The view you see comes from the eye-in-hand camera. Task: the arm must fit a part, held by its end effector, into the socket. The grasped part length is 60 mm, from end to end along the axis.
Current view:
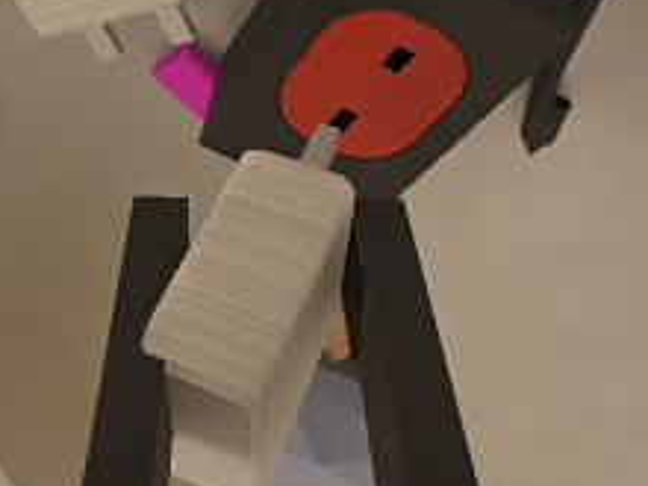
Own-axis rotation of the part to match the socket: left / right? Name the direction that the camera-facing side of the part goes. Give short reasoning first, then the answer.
Across its tip, its midline runs from (316, 167) to (334, 173)
Matched to the socket, that would run from (317, 164) to (333, 175)
So it's rolled about 27° left
Answer: right
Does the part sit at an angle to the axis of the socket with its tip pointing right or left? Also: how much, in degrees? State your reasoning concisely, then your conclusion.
Tip at (325, 170)
50 mm back along its center line: (224, 385)
If it were straight, that would be at (299, 396)
The difference has a component of 77.5 px left
At about 6.1 px/mm, that's 77.5 / 6.1 = 12.7 mm
Its back end leans asin(12.7 / 50) = 15° that way, so its tip points right
Answer: 15° right
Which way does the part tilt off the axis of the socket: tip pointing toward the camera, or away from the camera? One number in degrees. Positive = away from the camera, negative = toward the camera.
-4
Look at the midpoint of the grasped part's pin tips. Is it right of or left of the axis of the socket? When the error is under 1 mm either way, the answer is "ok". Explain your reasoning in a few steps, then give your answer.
Tip at (325, 170), socket at (369, 91)
Gap along the axis ≈ 24.8 mm
Pushed straight in, it lands at (334, 90)
Its miss has a component of 34.5 px left
Scale that way ≈ 4.5 px/mm
Offset = 34.5 / 4.5 = 7.7 mm
Answer: left
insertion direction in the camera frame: [0.17, -0.67, 0.72]
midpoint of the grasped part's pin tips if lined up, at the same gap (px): (363, 172)
